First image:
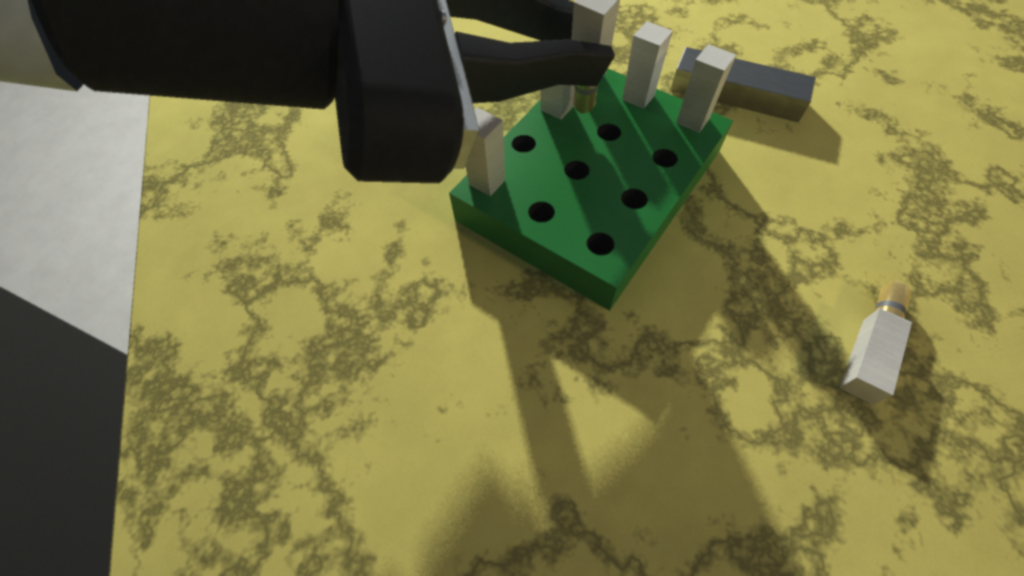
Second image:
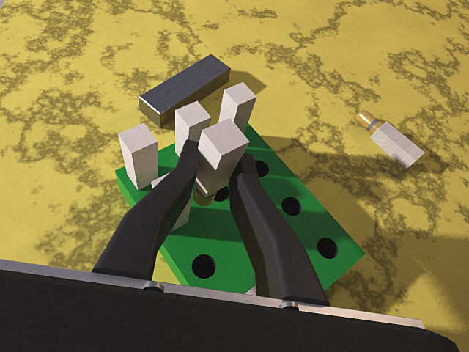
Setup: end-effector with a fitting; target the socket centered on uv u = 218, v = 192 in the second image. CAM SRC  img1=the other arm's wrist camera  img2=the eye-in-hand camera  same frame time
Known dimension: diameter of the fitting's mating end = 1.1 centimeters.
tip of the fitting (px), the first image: x=583, y=107
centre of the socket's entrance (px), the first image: x=609, y=132
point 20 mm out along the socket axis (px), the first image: x=614, y=100
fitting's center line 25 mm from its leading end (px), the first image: x=588, y=66
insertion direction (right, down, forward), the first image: [0.02, 0.49, 0.87]
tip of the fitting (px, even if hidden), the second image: x=202, y=199
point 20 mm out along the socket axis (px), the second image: x=223, y=174
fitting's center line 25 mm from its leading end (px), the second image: x=210, y=176
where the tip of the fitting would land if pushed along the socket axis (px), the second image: x=200, y=208
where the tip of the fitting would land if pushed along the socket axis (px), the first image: x=581, y=124
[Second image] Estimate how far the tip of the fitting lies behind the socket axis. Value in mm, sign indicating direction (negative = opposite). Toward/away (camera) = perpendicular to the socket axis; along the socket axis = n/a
-12.8
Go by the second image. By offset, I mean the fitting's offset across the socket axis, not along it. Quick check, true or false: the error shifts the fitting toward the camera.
True
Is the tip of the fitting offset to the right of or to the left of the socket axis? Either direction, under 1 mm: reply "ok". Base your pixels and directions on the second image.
left
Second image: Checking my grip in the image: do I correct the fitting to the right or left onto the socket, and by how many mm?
Right, 7.8 mm
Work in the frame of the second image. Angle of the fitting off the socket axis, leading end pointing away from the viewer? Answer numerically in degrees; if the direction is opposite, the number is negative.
1
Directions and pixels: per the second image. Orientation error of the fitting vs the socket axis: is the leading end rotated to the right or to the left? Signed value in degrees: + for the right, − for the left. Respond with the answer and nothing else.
-4
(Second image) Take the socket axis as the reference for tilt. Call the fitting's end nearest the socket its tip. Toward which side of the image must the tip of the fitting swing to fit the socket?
Right
